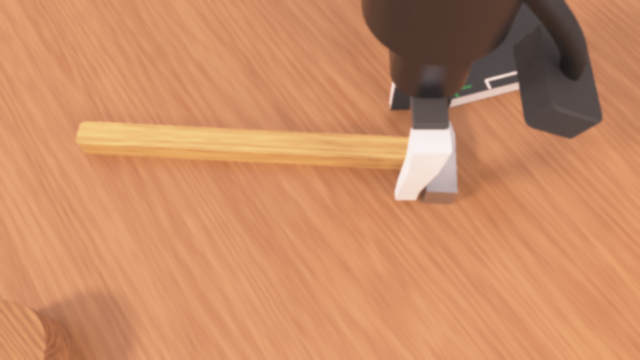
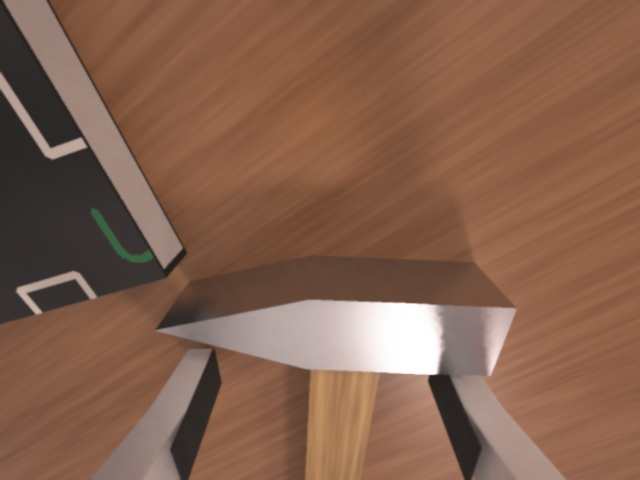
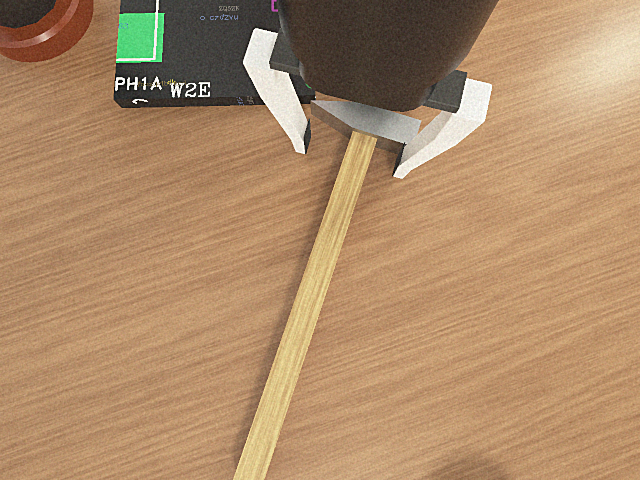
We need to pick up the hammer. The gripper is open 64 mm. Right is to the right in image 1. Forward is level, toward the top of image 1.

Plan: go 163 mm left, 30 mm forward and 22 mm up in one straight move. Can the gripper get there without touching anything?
Yes
